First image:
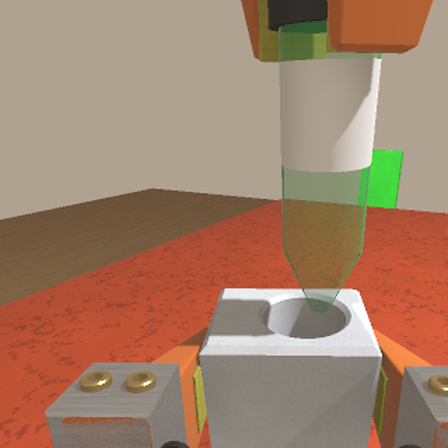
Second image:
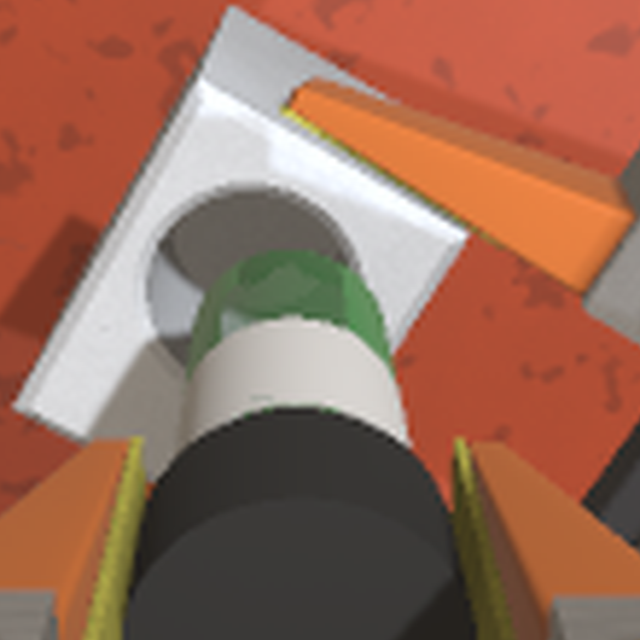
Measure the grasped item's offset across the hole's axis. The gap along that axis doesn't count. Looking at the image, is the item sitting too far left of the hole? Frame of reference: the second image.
No
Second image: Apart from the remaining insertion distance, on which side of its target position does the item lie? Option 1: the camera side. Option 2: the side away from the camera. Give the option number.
1
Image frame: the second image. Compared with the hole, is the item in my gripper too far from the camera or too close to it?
It's too close to the camera.
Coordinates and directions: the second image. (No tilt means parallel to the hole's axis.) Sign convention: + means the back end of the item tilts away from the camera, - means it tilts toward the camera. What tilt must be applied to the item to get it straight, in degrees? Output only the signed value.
-2
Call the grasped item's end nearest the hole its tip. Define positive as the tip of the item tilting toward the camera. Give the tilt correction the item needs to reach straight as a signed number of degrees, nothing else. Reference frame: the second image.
-2
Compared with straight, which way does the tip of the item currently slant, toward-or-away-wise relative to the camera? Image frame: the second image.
Toward the camera
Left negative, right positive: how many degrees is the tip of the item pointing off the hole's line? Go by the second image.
-2°
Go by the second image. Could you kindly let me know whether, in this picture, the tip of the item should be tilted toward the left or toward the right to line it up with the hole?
The tip should be tilted toward the right.
